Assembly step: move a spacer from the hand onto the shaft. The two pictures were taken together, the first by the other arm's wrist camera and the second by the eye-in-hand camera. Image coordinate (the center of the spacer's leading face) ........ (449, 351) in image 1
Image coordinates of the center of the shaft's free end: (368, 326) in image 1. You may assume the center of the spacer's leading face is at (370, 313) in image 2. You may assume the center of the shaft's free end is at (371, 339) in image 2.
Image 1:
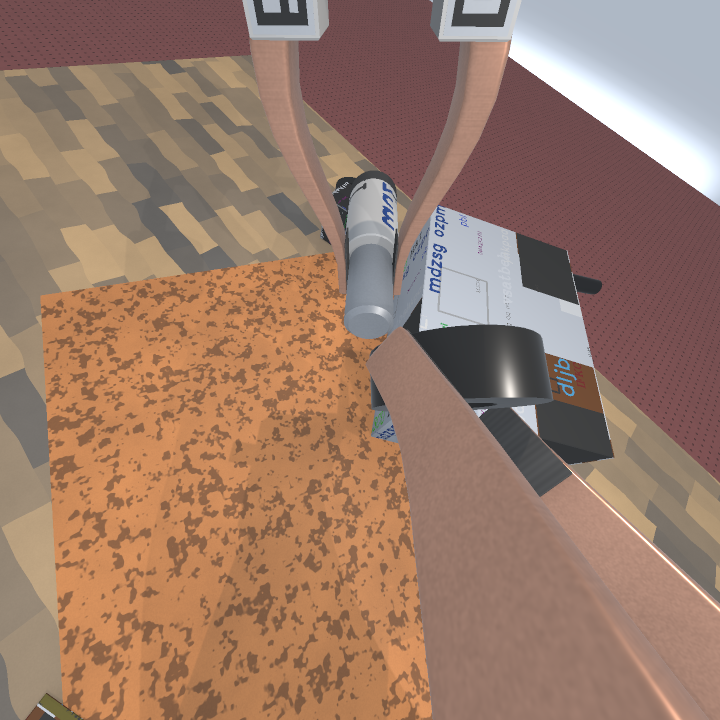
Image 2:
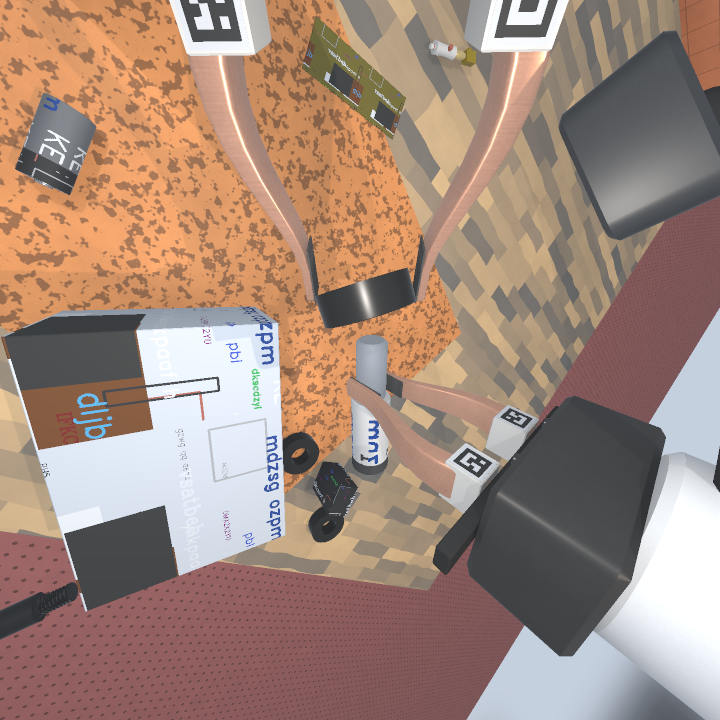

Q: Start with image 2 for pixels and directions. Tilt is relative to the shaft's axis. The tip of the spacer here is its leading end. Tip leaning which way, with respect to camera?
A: Toward the camera.
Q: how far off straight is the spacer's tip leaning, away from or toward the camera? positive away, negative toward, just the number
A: -12°
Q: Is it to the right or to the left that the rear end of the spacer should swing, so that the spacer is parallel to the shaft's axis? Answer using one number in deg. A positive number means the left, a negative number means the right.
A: -17
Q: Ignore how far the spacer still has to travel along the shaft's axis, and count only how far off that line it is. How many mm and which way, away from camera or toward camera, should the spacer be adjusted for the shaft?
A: 32 mm away from the camera.
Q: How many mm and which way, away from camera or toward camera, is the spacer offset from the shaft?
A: 32 mm toward the camera.
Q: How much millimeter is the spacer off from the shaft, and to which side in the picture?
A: 1 mm to the left
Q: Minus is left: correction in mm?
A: 1 mm
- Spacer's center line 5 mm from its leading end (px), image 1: (451, 368)
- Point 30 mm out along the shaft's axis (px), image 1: (366, 393)
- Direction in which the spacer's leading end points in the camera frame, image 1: [-0.03, -0.97, 0.24]
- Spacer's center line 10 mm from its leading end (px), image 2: (364, 294)
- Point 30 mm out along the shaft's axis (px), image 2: (372, 292)
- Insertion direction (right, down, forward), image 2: [0.00, 0.90, 0.43]
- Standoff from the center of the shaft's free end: 27 mm
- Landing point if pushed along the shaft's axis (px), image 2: (369, 362)
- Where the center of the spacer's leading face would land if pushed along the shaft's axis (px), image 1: (439, 287)
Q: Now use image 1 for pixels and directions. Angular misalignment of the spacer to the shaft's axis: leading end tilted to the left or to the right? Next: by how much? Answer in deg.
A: 1° left
